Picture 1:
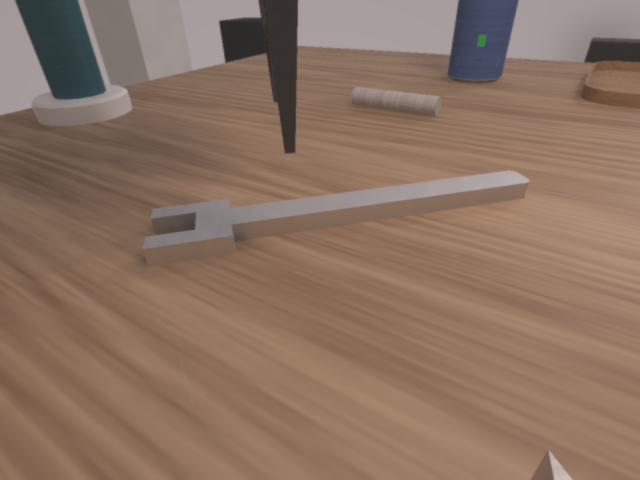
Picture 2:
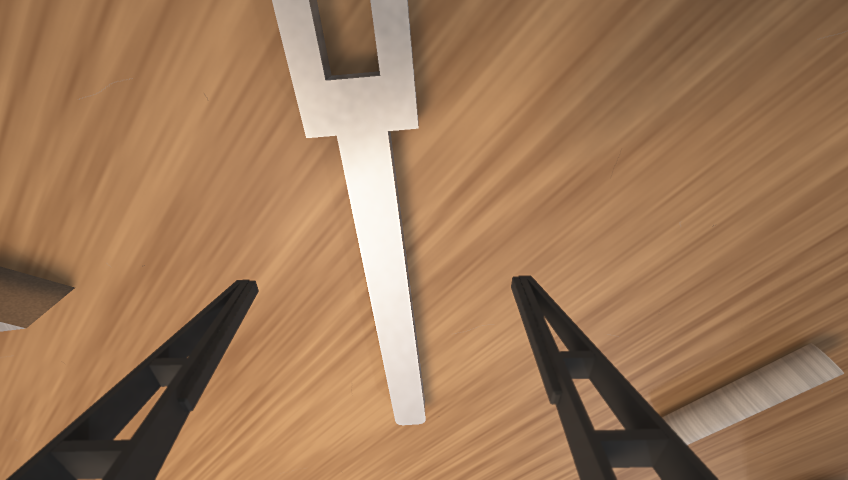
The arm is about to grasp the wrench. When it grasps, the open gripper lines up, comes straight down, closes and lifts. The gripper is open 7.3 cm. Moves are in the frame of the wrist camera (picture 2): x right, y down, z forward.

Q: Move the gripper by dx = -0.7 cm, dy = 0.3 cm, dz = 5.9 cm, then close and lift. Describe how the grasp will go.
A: It's held firmly, and lifts cleanly.

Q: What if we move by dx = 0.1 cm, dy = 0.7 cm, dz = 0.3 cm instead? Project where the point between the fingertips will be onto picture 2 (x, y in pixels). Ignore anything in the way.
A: (391, 305)

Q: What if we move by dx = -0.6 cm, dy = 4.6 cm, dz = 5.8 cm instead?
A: (384, 372)

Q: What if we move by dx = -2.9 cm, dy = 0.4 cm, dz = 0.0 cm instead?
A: (283, 297)

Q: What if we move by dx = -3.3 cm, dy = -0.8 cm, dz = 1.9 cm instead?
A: (293, 254)

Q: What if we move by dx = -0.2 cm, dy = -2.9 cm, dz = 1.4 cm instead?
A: (383, 188)

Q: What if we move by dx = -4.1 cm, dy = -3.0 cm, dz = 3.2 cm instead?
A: (283, 193)
